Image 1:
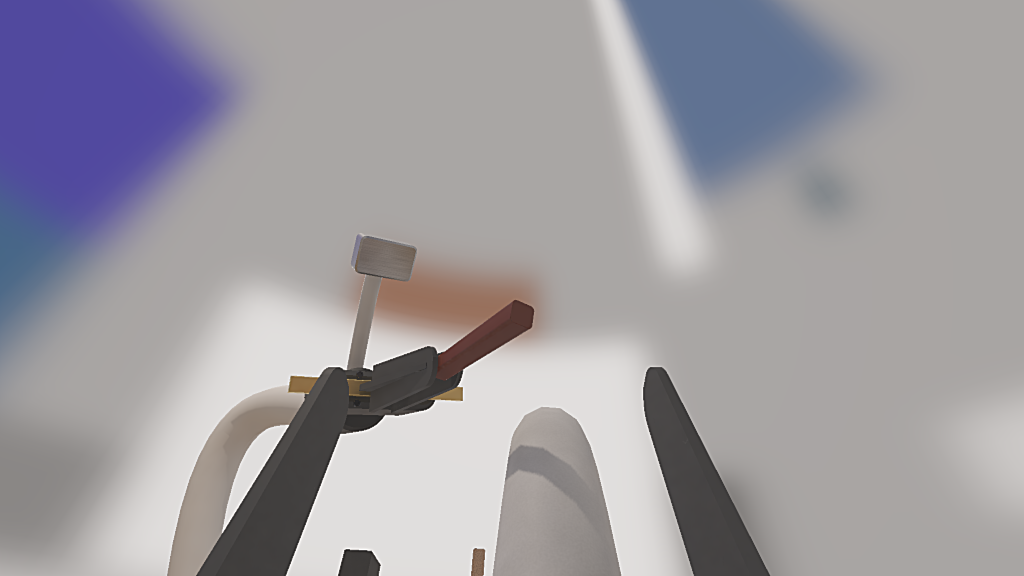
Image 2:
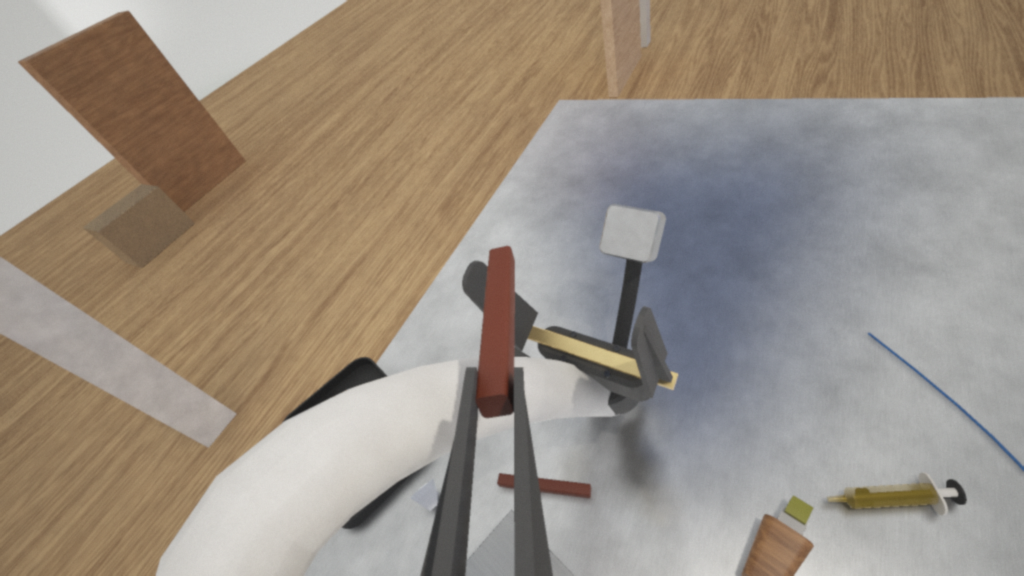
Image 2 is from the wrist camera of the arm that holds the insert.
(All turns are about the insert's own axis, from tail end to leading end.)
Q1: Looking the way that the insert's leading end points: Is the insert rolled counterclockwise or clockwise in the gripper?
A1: Counterclockwise
